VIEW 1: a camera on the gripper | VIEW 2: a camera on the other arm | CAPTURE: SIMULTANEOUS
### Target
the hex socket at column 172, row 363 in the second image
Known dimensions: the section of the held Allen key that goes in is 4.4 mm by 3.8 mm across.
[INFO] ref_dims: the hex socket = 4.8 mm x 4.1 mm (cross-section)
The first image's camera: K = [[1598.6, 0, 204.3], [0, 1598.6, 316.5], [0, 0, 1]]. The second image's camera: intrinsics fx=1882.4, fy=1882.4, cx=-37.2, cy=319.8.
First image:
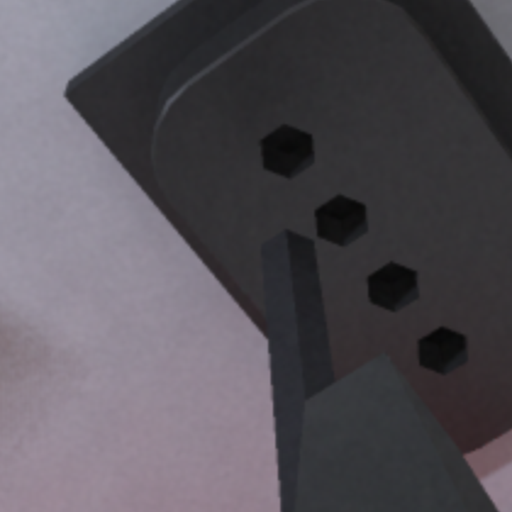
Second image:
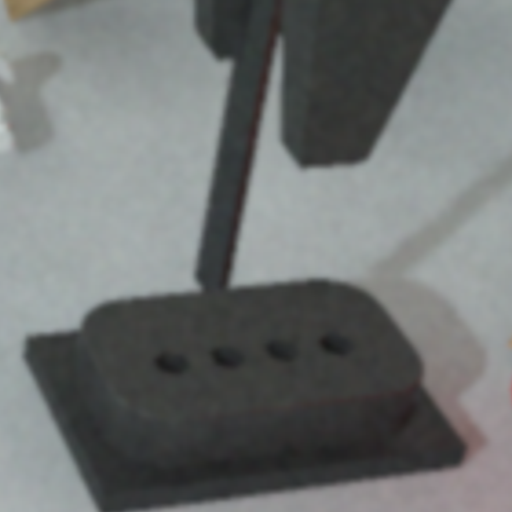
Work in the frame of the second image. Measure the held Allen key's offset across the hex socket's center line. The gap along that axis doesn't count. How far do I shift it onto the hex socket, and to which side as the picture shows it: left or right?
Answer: 2.6 mm to the left
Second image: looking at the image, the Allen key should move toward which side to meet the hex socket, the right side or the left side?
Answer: the left side
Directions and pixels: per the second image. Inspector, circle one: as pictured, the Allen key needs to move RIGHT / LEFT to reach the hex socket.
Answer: Left
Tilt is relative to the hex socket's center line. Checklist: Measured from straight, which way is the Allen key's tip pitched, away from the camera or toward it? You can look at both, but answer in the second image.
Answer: The tip is pitched 1.9° toward the camera.
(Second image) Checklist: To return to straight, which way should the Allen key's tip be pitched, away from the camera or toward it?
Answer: The tip should be pitched 1.9° away from the camera.
